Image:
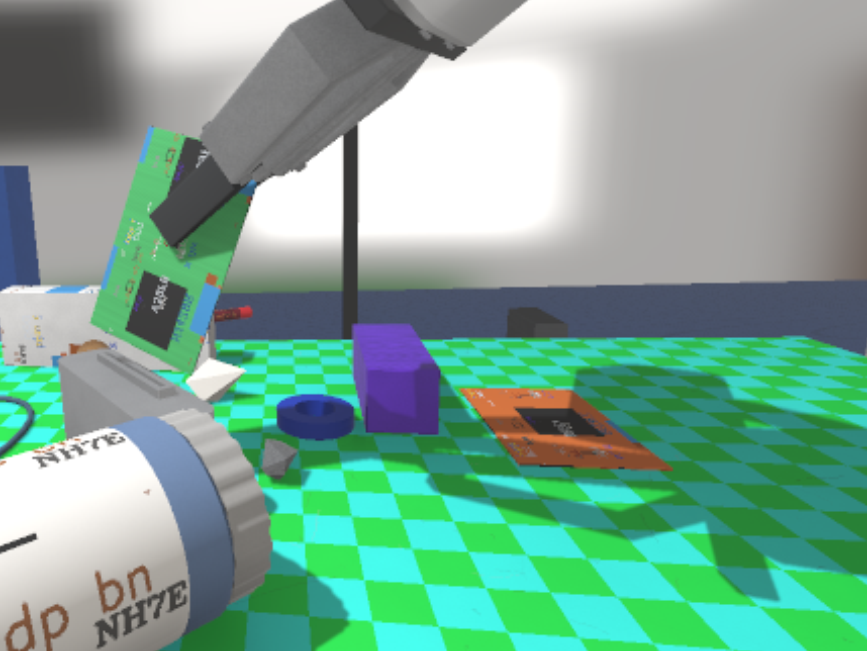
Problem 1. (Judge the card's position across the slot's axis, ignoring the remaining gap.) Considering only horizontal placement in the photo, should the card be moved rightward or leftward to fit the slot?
It should be moved leftward.
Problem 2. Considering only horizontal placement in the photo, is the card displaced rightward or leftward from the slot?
It's displaced rightward.
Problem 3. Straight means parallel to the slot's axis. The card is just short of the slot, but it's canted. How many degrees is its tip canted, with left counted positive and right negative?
+21°
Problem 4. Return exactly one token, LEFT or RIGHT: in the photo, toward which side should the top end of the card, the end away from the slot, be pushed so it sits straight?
LEFT
